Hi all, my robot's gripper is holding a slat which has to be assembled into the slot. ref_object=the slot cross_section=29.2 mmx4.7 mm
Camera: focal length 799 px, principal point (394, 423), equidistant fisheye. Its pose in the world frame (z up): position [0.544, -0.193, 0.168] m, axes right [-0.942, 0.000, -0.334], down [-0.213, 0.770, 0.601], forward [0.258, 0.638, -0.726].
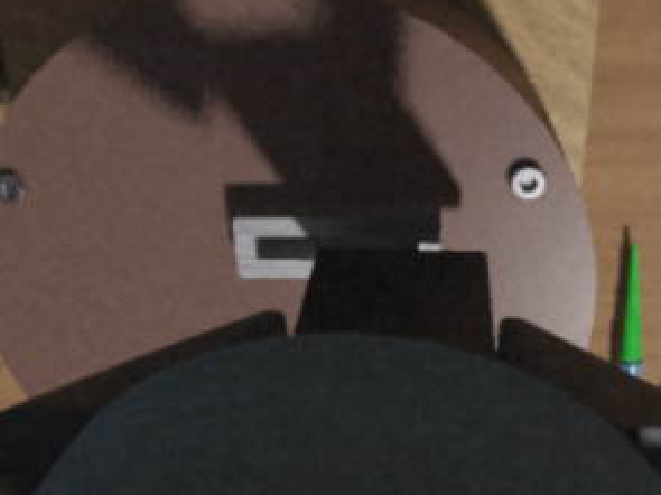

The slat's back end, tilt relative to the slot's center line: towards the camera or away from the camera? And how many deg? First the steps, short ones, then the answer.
If it were straight, the slat would be seen about 28° from end-on
It's seen about 28° from end-on
Its back end leans 28 - 28 = 0°
=> 0°
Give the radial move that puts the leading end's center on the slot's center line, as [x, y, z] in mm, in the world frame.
[11.3, 0.3, 3.3]
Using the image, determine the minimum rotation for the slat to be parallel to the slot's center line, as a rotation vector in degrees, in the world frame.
[0, 0, 0]
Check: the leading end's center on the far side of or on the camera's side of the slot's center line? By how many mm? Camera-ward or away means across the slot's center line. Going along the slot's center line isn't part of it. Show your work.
Leading end at (402, 259), slot at (336, 249)
Gap along the axis ≈ 4.1 mm
Pushed straight in, it lands at (403, 248)
Its miss has a component of 11.6 px towards the camera
Scale that way ≈ 5.01 px/mm
Offset = 11.6 / 5.01 = 2.3 mm
=> Camera's side, 2.3 mm
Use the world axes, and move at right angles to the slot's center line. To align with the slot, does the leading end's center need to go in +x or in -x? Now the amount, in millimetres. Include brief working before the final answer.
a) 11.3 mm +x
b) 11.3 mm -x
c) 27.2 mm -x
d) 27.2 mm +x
Move right ≈ -11.5 mm, along [-0.95, 0.17, -0.28]
Move away from the camera ≈ 2.3 mm, along [0.16, 0.99, 0.05]
x: -11.5 × -0.95 + 2.3 × 0.16 = 11.3 mm
=> a
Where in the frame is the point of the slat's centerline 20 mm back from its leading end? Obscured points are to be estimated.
(395, 321)
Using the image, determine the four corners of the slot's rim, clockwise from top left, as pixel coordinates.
(254, 236), (419, 238), (419, 262), (256, 260)
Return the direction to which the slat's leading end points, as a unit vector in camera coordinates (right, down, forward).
[0.05, -0.64, 0.77]
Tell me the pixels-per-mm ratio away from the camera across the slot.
5.0
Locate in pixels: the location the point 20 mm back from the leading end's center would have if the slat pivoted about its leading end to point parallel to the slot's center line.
(396, 321)
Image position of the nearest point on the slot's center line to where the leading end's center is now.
(333, 259)
